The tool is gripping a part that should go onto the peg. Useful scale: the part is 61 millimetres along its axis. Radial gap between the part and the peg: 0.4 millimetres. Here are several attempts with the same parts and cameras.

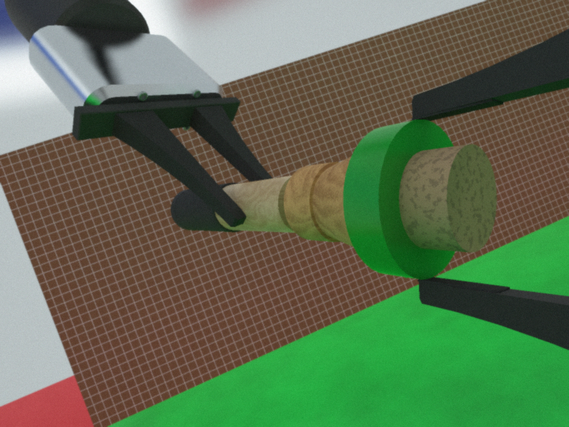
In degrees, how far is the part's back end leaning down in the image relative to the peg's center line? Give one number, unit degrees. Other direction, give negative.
1
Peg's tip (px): [301, 203]
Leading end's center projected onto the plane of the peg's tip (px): [294, 203]
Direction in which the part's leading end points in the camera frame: [-0.63, 0.00, 0.78]
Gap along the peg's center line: 11 mm

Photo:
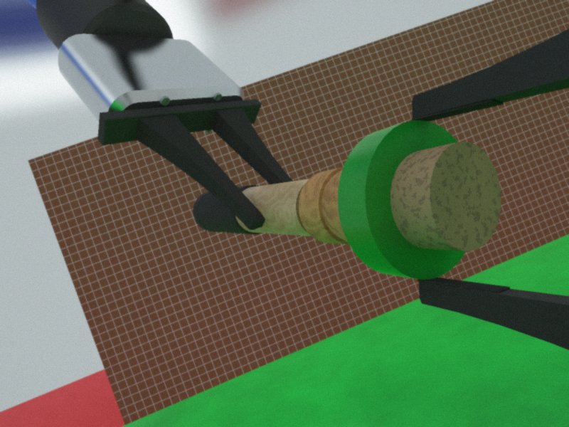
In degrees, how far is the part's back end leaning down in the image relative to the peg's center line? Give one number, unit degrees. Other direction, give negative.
-1
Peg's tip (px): [319, 207]
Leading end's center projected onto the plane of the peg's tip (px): [320, 207]
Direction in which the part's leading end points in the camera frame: [-0.48, 0.03, 0.88]
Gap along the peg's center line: 6 mm

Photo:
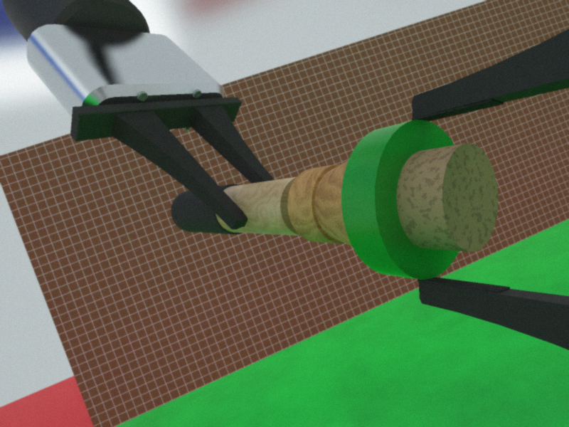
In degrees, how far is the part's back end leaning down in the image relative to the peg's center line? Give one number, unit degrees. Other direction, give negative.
0
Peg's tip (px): [304, 206]
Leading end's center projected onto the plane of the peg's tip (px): [304, 205]
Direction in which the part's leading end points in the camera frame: [-0.59, 0.01, 0.81]
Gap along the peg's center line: 7 mm

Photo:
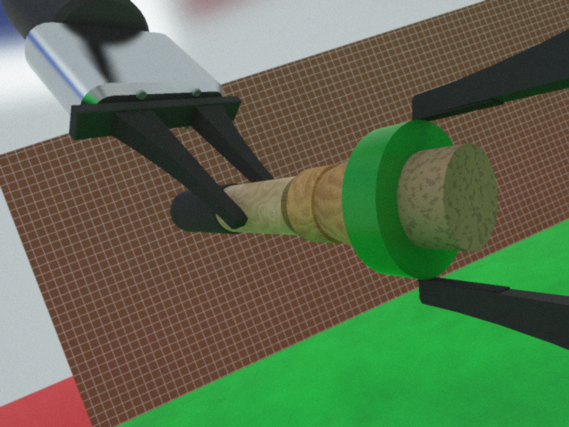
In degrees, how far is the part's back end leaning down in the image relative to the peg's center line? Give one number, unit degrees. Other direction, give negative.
0
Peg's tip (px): [304, 205]
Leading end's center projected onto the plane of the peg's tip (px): [304, 205]
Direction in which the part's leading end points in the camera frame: [-0.60, 0.01, 0.80]
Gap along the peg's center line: 6 mm

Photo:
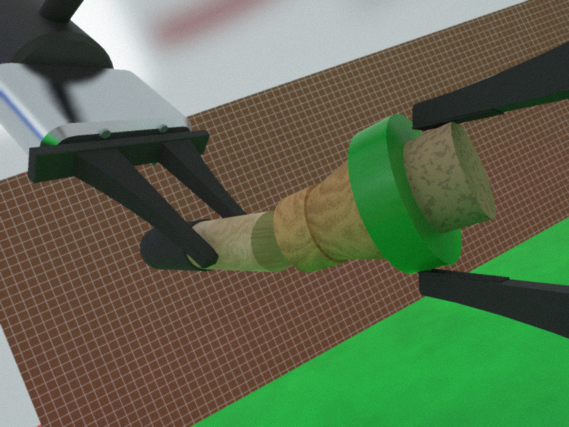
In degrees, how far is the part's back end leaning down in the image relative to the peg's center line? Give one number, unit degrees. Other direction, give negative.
-13
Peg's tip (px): [276, 241]
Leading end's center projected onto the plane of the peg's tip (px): [274, 235]
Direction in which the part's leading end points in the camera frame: [-0.73, 0.32, 0.60]
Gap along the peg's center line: 15 mm

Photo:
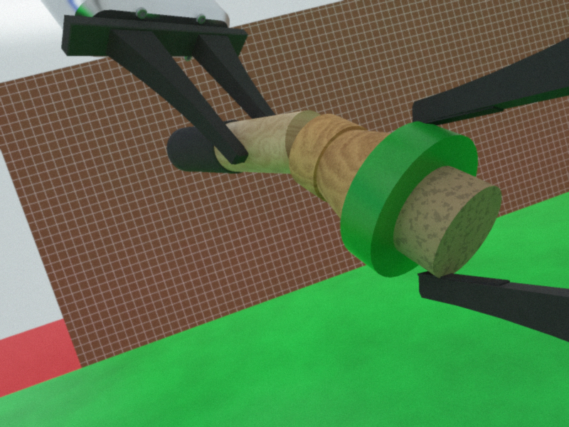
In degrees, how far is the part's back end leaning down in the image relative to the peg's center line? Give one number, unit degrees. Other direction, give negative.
22
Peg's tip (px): [310, 142]
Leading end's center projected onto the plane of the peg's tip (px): [309, 151]
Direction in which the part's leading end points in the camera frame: [-0.58, -0.47, 0.67]
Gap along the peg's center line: 5 mm

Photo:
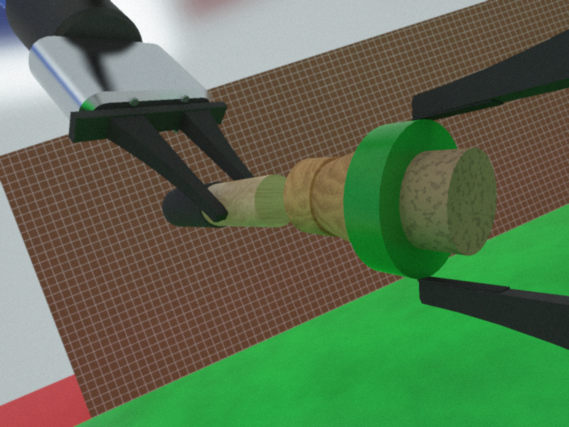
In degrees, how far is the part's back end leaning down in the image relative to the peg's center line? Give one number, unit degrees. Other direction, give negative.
5
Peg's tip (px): [277, 200]
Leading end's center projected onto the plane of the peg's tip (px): [268, 199]
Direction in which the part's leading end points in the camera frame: [-0.64, -0.06, 0.77]
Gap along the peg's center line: 30 mm

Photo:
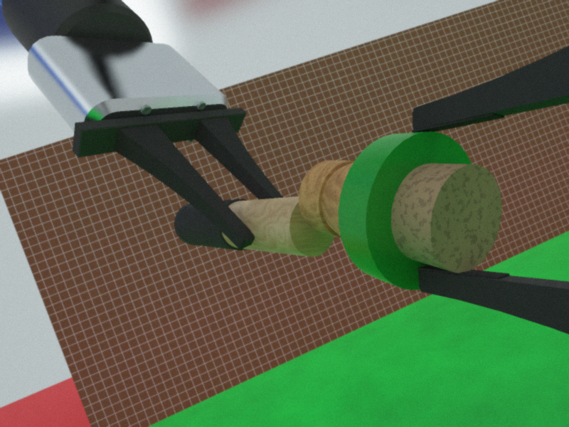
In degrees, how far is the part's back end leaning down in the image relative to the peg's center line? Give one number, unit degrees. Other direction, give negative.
8
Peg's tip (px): [313, 226]
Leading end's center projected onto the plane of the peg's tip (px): [323, 197]
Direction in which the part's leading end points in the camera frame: [-0.48, -0.13, 0.87]
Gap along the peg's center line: 3 mm
